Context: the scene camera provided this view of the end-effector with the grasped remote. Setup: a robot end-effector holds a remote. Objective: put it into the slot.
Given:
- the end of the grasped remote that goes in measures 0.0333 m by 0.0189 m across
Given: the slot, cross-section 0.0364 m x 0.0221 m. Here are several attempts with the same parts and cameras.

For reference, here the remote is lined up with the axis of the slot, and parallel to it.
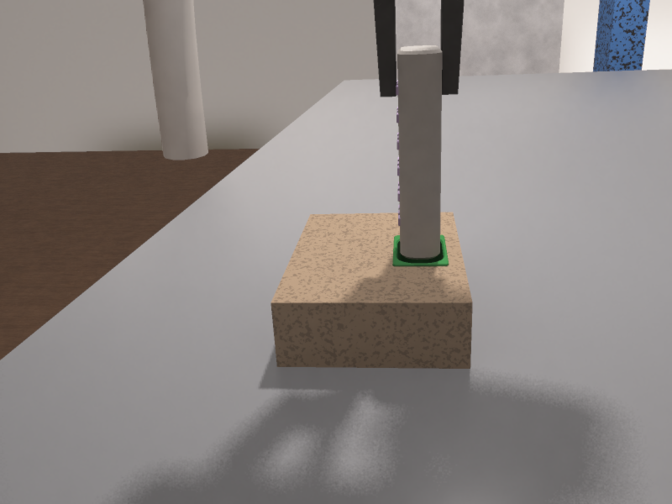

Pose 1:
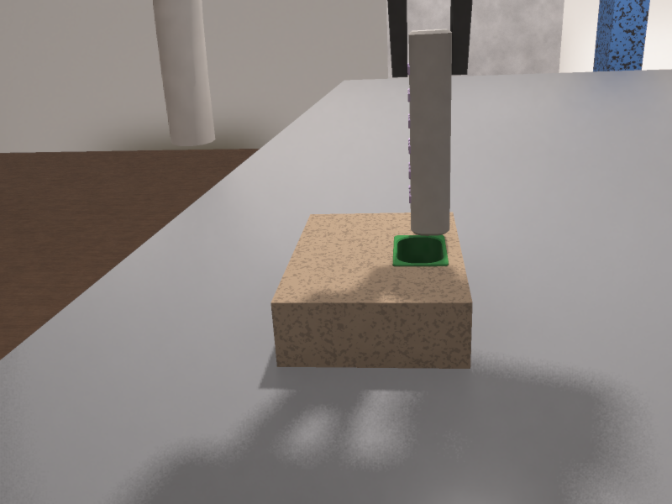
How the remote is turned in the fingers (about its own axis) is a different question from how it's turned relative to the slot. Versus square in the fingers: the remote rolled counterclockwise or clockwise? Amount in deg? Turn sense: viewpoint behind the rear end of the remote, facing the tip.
0°
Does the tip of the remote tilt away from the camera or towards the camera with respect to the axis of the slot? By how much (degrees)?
Towards, 2°
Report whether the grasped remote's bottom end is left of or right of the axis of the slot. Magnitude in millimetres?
Right, 4.9 mm
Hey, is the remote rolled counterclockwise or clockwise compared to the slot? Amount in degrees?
0°
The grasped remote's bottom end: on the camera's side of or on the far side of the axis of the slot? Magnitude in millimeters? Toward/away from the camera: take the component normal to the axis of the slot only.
Far side, 13.0 mm
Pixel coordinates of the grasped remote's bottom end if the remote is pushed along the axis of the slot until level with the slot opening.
(429, 239)

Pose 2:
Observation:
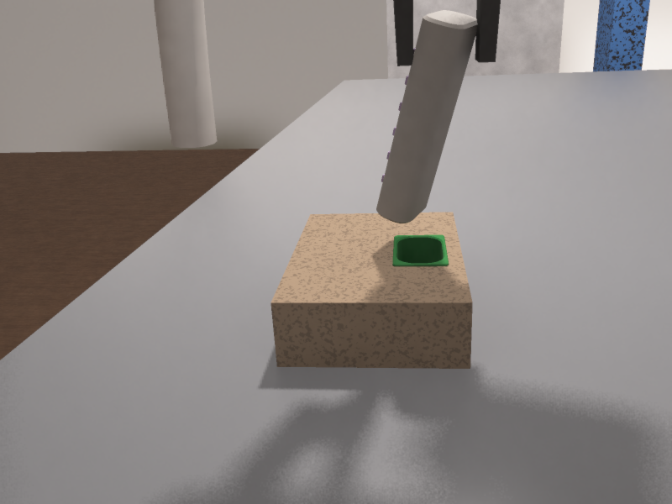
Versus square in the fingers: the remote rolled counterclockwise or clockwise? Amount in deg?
Clockwise, 23°
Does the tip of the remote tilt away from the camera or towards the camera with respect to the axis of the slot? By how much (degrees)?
Away, 9°
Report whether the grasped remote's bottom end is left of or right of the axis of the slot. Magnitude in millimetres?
Left, 9.0 mm
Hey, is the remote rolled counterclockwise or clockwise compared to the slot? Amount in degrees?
Clockwise, 21°
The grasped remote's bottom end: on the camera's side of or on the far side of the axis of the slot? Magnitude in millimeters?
Far side, 11.8 mm
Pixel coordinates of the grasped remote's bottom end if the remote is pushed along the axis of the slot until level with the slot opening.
(401, 240)

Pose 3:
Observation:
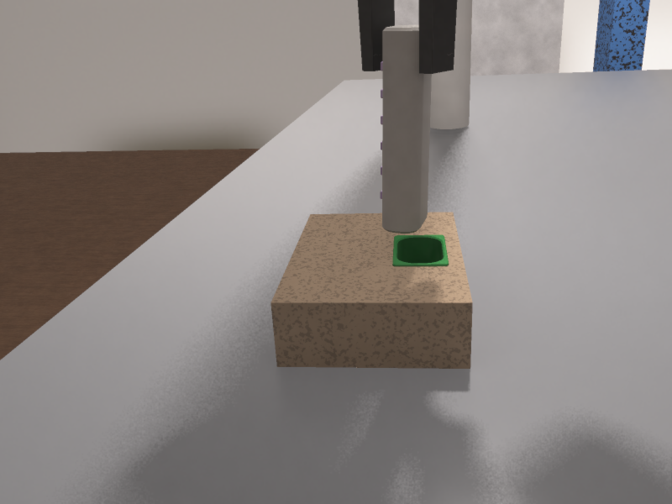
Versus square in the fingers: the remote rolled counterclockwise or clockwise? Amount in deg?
Counterclockwise, 26°
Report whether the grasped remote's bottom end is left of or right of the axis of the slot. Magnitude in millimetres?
Left, 7.1 mm
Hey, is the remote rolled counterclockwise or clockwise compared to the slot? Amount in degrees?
Clockwise, 12°
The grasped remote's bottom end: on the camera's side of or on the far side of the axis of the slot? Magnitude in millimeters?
Far side, 11.5 mm
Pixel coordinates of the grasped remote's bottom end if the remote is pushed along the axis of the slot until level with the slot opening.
(405, 240)

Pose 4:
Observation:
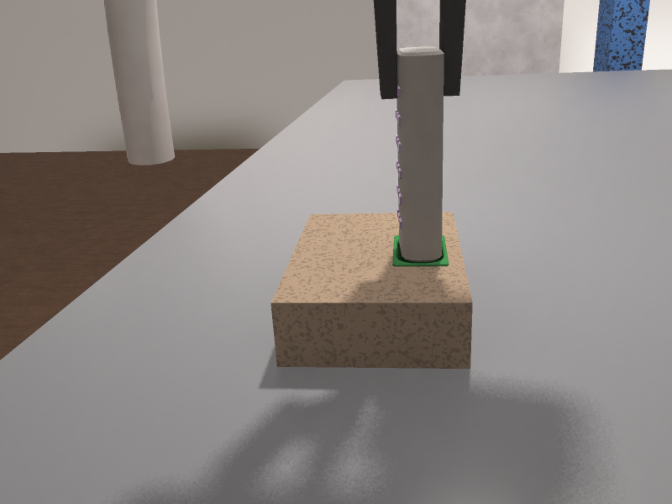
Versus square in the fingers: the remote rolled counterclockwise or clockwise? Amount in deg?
0°
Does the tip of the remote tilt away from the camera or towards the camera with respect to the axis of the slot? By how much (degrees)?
0°
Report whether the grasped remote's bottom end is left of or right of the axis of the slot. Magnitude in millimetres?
Right, 0.1 mm
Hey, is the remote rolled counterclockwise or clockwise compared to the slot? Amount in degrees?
Counterclockwise, 5°
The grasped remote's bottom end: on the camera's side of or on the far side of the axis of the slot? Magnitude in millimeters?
Camera's side, 2.4 mm
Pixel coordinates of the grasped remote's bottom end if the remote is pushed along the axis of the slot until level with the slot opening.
(419, 250)
